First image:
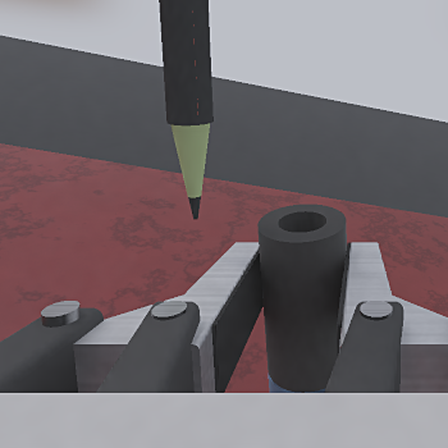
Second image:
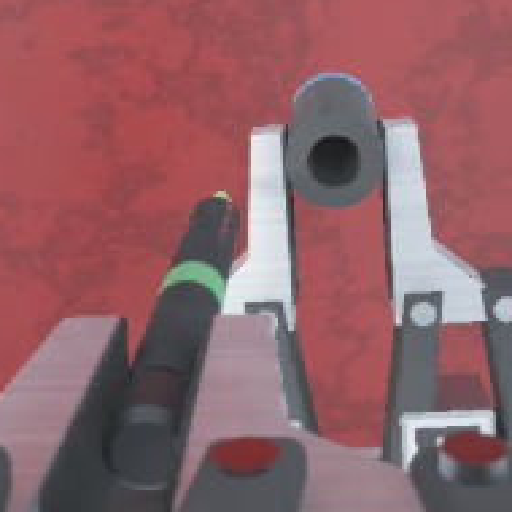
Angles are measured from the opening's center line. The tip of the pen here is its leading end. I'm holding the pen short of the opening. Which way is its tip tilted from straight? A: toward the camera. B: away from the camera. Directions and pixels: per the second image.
B

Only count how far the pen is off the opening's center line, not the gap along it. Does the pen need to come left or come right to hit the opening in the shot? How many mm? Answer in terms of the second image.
Right, 18.4 mm

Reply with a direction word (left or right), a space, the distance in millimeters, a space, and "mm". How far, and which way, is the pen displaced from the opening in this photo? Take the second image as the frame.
left 18.4 mm

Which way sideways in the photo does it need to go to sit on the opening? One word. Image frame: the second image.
right

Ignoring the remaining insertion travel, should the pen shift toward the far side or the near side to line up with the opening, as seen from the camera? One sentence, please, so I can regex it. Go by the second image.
It should shift toward the near side.
